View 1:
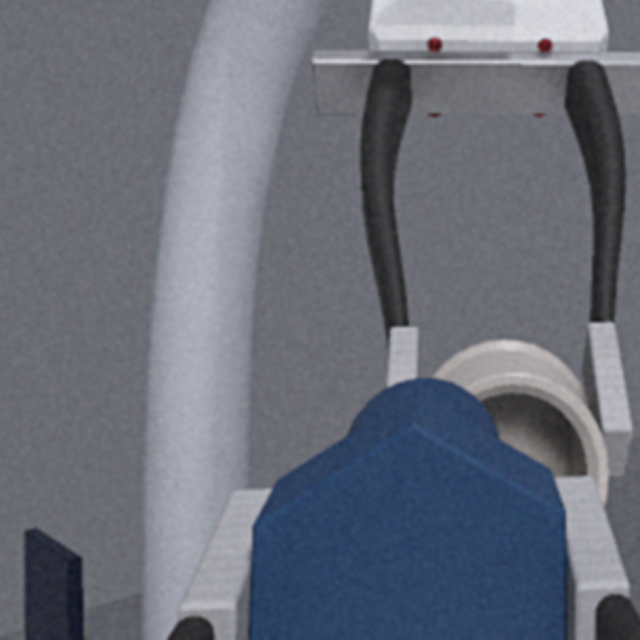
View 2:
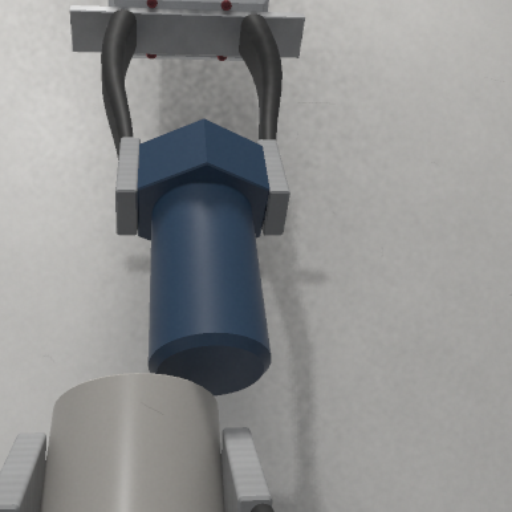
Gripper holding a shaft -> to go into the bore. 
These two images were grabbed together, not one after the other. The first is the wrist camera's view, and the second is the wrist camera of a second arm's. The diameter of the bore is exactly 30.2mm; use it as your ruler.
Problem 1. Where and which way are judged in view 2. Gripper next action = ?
Shift the shaft 0.0174 m left and 0.0050 m away from the camera. Then slide it straight in.
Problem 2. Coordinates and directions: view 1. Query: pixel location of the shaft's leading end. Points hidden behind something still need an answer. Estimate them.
(422, 458)
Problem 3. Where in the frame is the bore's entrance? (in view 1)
(512, 476)
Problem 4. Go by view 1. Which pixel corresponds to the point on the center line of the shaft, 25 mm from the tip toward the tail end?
(419, 502)
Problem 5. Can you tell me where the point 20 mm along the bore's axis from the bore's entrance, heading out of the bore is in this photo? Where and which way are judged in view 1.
(520, 512)
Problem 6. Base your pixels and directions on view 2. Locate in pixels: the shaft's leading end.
(210, 372)
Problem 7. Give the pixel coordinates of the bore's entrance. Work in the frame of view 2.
(136, 410)
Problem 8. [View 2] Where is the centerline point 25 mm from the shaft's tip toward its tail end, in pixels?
(205, 281)
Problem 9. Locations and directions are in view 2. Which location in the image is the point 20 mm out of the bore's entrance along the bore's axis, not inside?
(139, 331)
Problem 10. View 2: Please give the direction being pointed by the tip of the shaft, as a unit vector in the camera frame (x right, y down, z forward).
[0.05, 0.66, -0.75]
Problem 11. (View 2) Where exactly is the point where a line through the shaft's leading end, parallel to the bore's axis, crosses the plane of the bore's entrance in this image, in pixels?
(211, 398)
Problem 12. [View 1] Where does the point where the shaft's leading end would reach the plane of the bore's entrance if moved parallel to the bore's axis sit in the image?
(423, 449)
